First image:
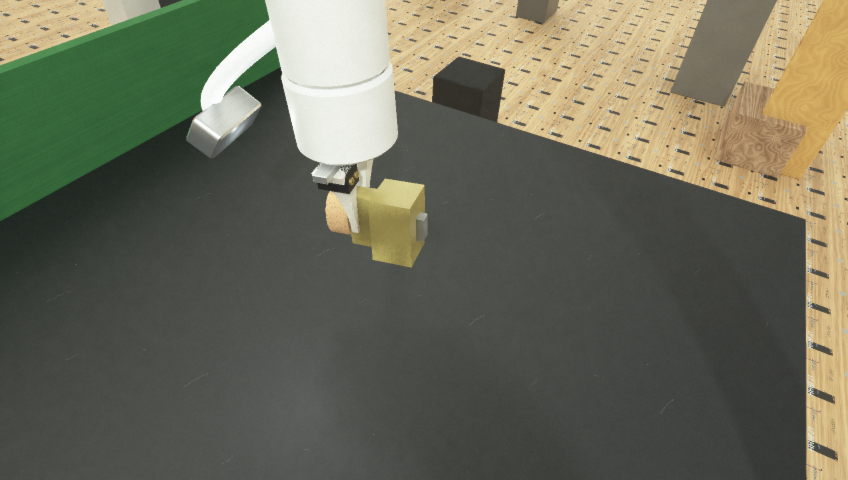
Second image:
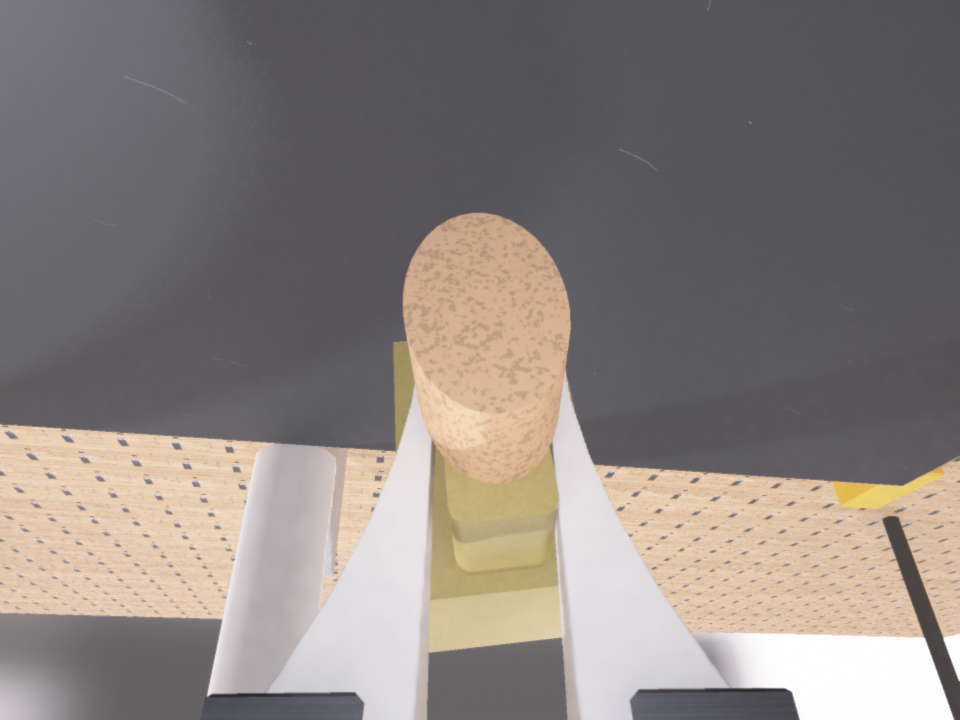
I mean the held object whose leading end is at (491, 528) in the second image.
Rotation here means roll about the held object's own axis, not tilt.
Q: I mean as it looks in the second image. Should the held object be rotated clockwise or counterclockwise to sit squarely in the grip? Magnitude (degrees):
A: 5.5 degrees clockwise
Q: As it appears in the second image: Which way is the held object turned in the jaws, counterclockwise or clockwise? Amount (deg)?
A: 5.5 degrees counterclockwise
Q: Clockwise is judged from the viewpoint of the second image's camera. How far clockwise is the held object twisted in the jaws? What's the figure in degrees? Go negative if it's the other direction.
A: -5.5
